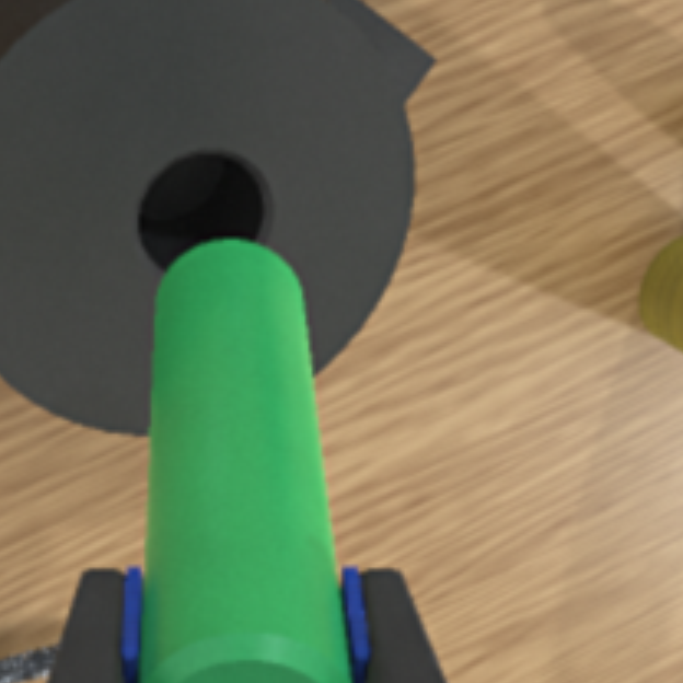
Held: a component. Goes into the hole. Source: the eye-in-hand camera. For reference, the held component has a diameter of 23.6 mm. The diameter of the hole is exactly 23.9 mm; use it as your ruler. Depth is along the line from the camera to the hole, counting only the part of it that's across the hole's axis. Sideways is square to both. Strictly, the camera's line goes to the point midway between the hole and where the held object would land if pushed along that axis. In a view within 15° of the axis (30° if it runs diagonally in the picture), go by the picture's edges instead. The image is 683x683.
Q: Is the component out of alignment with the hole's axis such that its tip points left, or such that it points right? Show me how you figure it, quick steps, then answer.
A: Tip at (228, 302)
50 mm back along its center line: (236, 483)
If it were straight, that would be at (331, 474)
The difference has a component of 84.9 px left
At about 7.51 px/mm, that's 84.9 / 7.51 = 11.3 mm
Its rear end leans asin(11.3 / 50) = 13° that way, so its tip points right
Answer: Right
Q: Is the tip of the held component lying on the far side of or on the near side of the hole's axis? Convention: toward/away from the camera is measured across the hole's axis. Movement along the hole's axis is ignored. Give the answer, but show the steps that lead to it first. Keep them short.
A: Tip at (228, 302), hole at (203, 221)
Gap along the axis ≈ 34.6 mm
Pushed straight in, it lands at (176, 214)
Its miss has a component of 21.2 px to the near side
Scale that way ≈ 5.02 px/mm
Offset = 21.2 / 5.02 = 4.2 mm
Answer: Near side
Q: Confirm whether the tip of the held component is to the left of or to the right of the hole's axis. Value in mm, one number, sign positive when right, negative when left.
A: -3.5
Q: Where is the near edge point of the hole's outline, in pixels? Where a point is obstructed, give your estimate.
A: (171, 169)
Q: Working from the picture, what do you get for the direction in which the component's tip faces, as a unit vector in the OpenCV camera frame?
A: [0.00, -0.65, 0.76]
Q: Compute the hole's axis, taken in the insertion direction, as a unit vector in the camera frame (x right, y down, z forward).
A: [-0.26, -0.63, 0.74]
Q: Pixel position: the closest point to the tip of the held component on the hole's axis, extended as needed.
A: (259, 310)
